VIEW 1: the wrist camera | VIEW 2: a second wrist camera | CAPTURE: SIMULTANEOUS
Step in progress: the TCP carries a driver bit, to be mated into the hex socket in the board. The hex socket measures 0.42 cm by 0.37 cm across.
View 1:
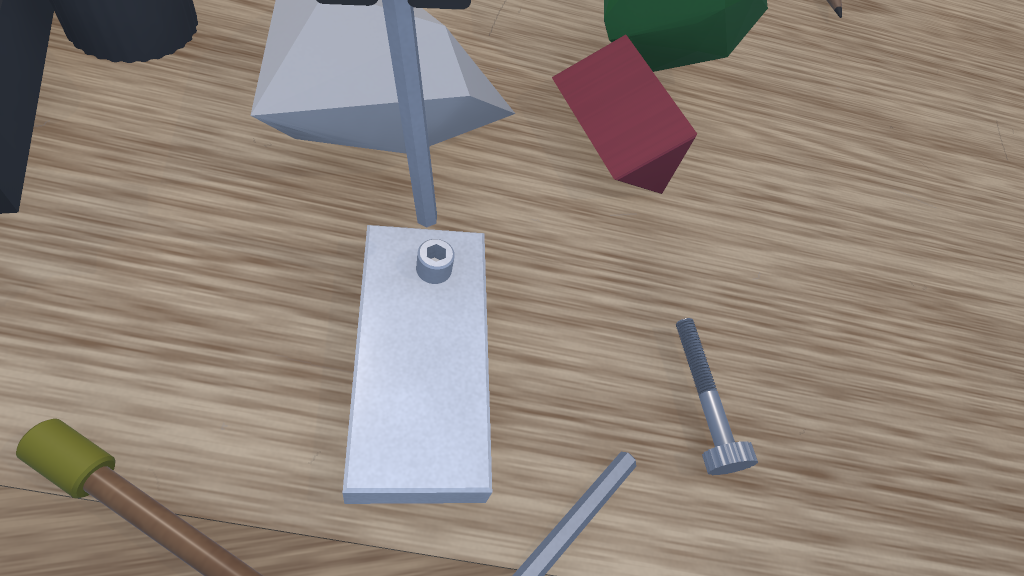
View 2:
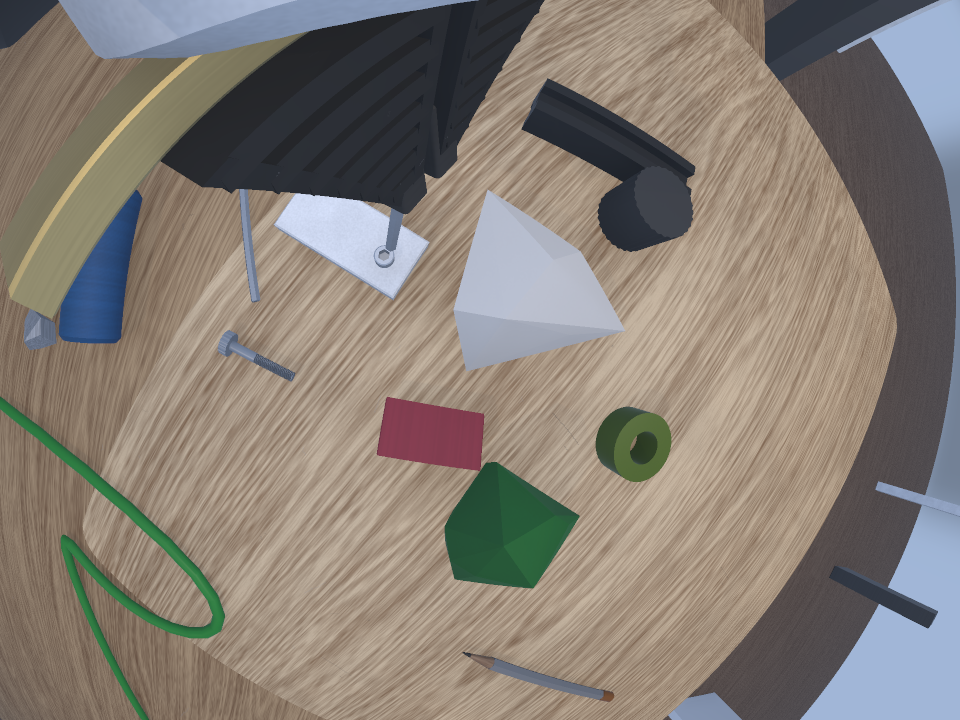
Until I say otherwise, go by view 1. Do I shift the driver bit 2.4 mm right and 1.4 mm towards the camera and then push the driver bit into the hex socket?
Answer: Not yet. Swing the driver bit's top 9° right, pivoting on its leading end. Roll it 4° counterclockwise, as seen from its top. Then make that move, and slide it straight in.
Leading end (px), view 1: (427, 219)
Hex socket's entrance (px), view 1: (436, 252)
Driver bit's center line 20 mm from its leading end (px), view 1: (416, 140)
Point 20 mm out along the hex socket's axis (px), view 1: (446, 184)
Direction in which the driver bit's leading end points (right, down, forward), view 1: [-0.03, 0.52, 0.85]
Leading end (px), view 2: (390, 246)
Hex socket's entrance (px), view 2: (384, 255)
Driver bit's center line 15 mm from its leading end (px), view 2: (394, 228)
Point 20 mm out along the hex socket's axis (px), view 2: (381, 241)
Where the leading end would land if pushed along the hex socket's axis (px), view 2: (391, 251)
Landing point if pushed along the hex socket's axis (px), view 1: (424, 245)
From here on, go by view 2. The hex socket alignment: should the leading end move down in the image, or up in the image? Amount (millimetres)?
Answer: 1.1 mm down
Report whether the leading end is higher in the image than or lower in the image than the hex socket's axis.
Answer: Higher
